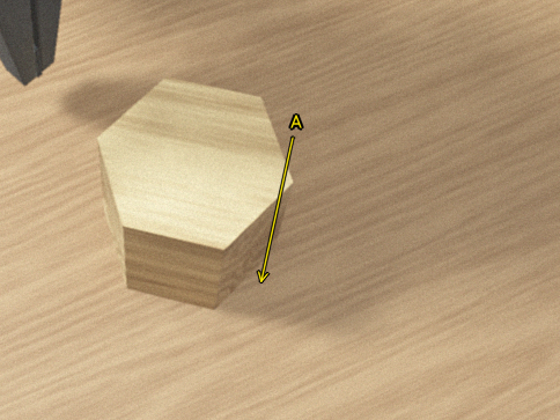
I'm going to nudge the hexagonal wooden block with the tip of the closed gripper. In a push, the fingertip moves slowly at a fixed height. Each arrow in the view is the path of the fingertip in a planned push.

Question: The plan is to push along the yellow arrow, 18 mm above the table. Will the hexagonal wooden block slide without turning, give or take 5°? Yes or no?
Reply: No
